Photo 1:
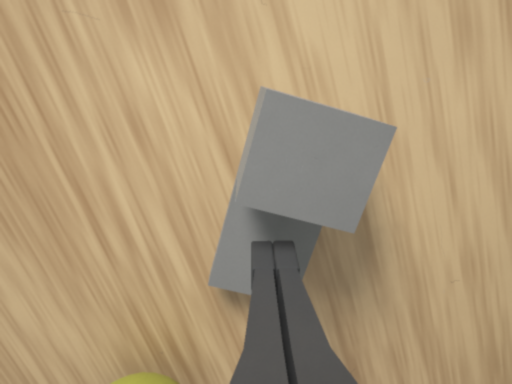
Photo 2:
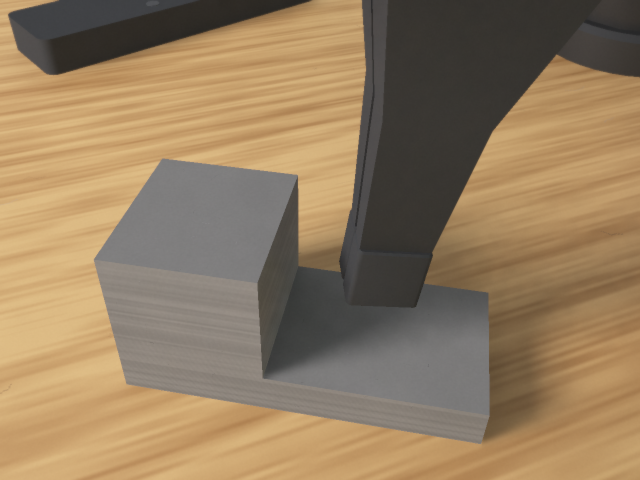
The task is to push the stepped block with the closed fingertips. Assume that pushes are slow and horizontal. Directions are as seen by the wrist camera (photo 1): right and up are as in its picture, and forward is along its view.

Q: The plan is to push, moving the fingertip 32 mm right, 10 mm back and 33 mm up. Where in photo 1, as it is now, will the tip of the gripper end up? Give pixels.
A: (356, 178)

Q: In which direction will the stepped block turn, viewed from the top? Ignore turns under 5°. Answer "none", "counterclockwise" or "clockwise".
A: counterclockwise
